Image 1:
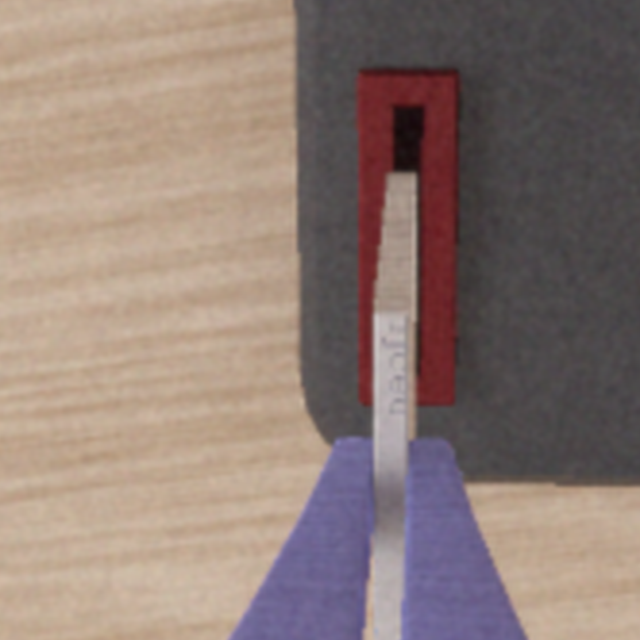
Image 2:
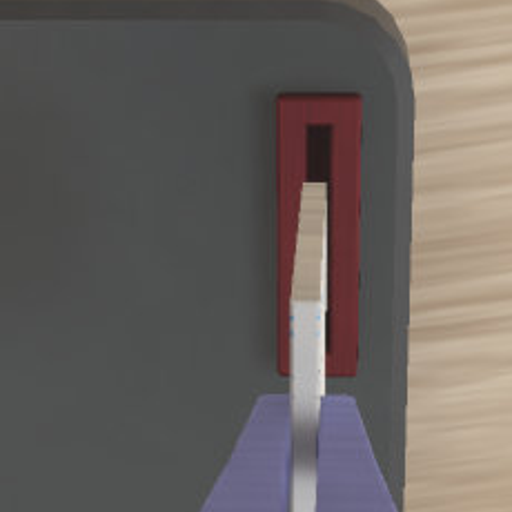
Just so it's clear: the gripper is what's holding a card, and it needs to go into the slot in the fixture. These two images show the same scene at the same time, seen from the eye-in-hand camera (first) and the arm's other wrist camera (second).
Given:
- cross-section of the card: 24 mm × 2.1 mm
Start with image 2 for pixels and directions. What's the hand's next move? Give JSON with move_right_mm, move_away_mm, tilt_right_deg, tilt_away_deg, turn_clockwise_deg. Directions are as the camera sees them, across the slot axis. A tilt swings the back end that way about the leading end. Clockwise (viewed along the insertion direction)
{"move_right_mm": 0.0, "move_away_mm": 0.0, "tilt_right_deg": 0, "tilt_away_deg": 0, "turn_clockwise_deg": 0}
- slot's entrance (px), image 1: (407, 245)
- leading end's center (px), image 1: (401, 325)
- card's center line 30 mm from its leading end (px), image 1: (391, 484)
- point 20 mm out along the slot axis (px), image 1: (401, 322)
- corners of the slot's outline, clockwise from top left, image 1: (393, 107), (423, 107), (421, 376), (392, 376)
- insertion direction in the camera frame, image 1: [0.06, -0.37, 0.93]
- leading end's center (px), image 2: (314, 308)
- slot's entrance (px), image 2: (317, 242)
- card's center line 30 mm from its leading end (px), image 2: (305, 443)
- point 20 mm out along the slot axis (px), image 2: (314, 306)
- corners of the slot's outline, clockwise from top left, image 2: (306, 126), (331, 126), (329, 351), (305, 351)
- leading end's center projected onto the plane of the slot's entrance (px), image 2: (317, 242)
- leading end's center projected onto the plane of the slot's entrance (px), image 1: (407, 245)
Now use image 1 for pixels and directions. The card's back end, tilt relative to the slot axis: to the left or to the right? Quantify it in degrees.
0 degrees
